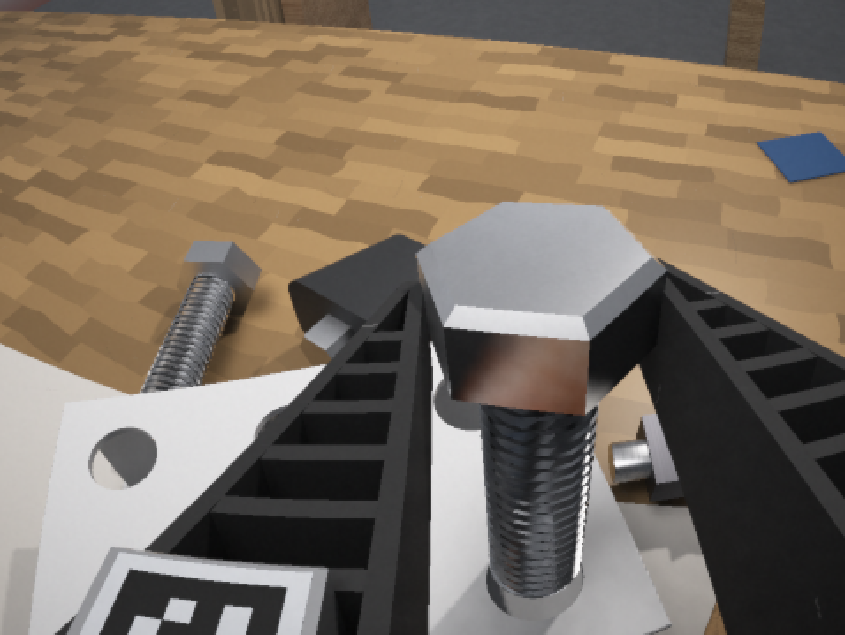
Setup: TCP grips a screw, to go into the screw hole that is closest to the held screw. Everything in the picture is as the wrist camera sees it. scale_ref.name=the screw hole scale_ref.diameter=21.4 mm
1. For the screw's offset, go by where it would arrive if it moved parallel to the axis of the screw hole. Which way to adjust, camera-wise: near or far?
Near.
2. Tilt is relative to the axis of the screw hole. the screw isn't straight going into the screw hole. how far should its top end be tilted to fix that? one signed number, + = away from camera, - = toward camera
-9.2°
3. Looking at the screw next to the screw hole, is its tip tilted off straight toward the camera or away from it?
Its tip is tilted off toward the camera.
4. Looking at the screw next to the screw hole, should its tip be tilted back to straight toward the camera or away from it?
Its tip should be tilted back away from the camera.
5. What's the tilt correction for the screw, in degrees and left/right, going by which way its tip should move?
2.6° left
